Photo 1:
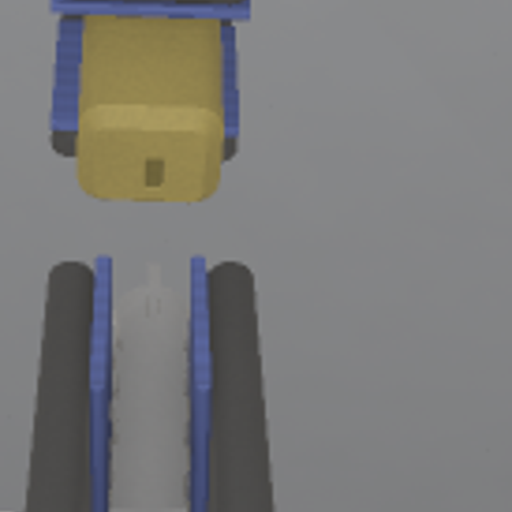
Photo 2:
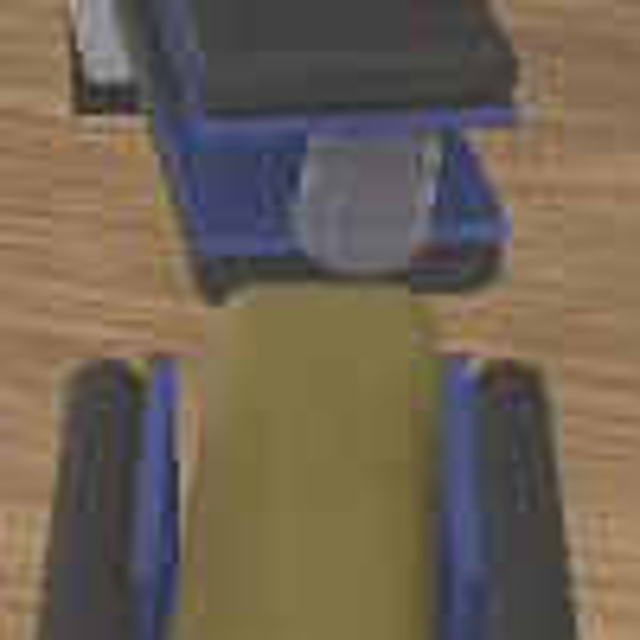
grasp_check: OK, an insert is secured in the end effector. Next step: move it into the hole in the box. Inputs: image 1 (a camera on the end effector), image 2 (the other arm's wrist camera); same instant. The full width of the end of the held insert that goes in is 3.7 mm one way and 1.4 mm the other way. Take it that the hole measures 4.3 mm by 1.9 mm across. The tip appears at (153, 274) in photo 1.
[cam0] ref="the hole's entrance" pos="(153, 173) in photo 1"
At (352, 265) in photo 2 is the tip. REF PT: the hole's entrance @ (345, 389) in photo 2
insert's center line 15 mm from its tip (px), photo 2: (371, 163)
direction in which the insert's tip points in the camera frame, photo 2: [-0.11, 0.59, -0.80]
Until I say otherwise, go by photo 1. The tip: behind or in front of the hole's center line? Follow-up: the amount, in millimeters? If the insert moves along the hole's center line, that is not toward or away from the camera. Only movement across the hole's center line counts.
in front, 0.2 mm
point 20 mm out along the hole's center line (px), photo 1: (152, 299)
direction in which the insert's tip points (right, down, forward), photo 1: [0.02, -0.78, 0.62]
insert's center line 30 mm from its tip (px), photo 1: (148, 507)
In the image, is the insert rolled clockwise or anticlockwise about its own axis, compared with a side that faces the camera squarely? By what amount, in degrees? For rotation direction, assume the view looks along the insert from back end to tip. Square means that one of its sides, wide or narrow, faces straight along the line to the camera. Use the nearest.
Can't tell exactly from this view: probably between 12° clockwise and 23° anticlockwise. I'd look again from closer, or from another side.
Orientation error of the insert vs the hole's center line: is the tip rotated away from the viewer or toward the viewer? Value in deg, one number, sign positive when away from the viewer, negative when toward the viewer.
-3
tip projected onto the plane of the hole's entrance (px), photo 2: (342, 390)
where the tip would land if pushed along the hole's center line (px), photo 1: (155, 172)
